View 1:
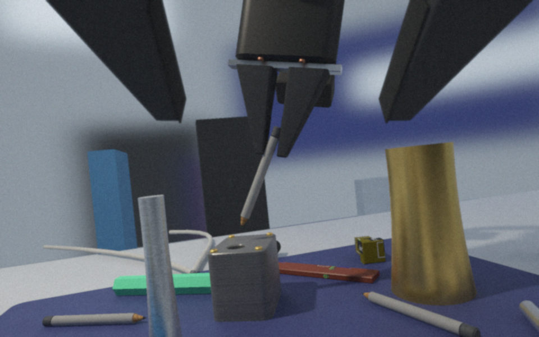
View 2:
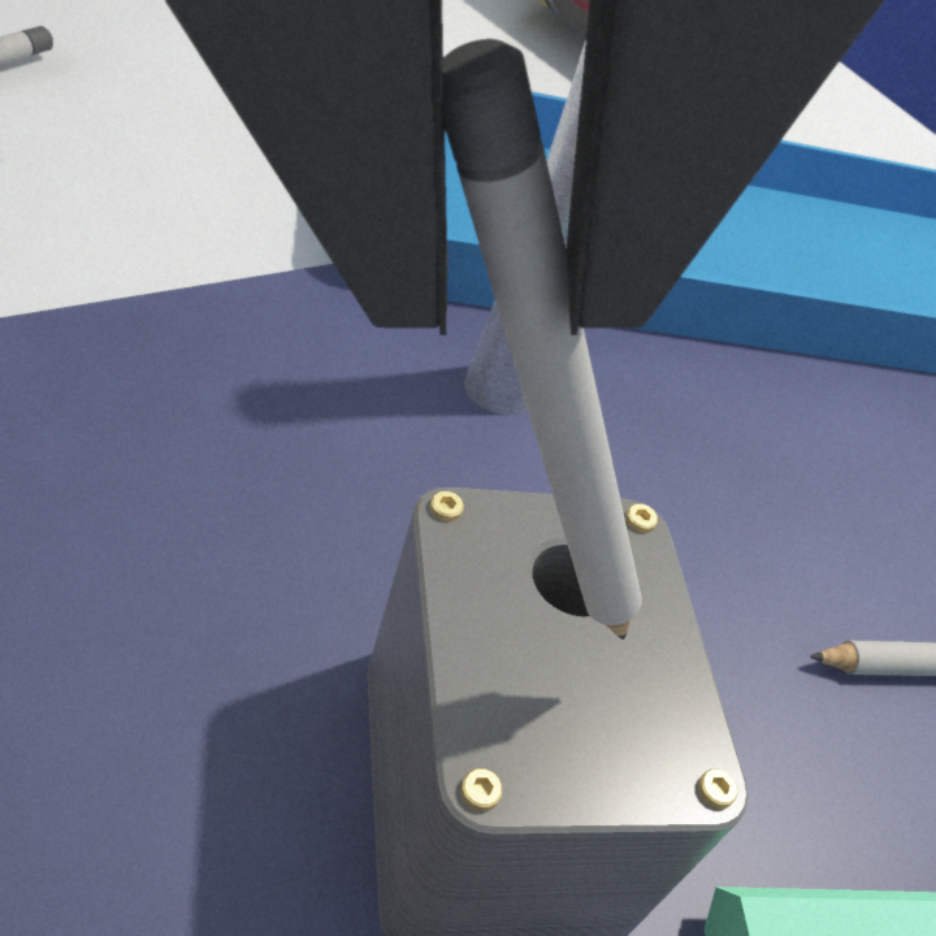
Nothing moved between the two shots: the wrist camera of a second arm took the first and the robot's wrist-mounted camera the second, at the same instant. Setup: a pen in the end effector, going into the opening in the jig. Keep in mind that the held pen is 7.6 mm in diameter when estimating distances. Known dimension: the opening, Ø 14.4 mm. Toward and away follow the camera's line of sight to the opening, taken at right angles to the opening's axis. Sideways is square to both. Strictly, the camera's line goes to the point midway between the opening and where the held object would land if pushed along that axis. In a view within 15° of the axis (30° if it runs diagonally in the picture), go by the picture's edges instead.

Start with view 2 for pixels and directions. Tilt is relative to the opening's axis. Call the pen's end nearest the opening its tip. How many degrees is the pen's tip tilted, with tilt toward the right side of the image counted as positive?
22°
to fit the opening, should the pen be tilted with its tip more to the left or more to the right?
left
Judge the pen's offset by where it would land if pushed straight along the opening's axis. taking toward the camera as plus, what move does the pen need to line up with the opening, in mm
-15.9 mm
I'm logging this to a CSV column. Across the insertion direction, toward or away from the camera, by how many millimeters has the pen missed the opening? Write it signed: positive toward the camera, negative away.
15.9
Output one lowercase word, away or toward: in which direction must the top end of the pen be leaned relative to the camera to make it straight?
away
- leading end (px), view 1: (241, 227)
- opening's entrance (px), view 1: (236, 246)
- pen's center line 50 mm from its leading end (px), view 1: (262, 171)
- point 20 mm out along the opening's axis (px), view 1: (233, 221)
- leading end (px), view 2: (622, 637)
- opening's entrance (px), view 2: (576, 576)
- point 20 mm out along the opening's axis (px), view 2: (616, 496)
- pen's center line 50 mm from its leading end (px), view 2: (560, 395)
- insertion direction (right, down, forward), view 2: [-0.22, 0.67, 0.71]
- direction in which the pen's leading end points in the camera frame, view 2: [0.24, 0.63, 0.74]
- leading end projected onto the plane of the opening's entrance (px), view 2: (597, 679)
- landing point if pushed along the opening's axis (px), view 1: (242, 241)
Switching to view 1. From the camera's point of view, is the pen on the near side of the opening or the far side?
The far side.
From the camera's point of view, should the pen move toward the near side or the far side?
Toward the near side.
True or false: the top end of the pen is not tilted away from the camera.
True
